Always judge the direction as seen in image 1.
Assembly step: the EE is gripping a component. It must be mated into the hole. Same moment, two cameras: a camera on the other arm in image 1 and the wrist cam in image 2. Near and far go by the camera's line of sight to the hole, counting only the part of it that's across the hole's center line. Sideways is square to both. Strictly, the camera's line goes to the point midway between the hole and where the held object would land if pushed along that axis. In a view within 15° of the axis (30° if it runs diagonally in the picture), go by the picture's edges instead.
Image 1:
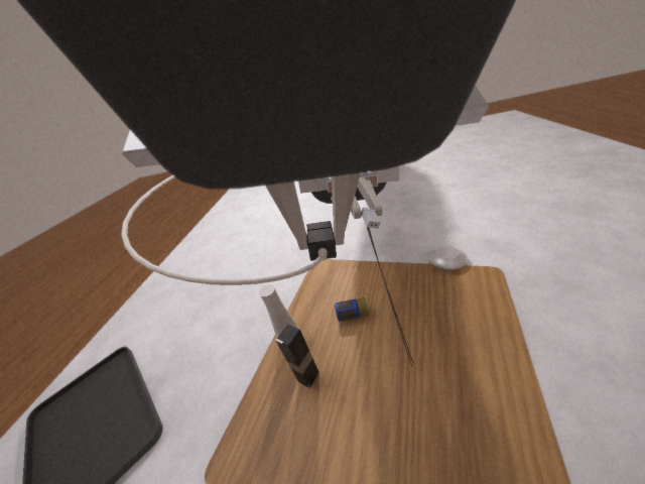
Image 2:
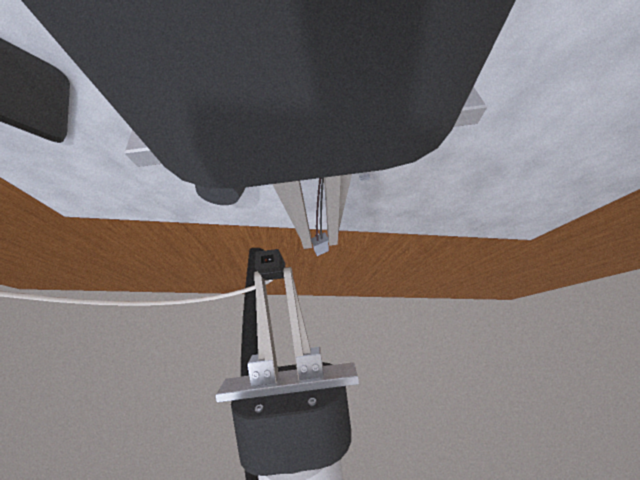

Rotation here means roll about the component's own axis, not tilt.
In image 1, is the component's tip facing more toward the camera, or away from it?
Toward

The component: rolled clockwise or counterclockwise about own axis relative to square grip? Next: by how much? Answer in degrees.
Clockwise, 18°
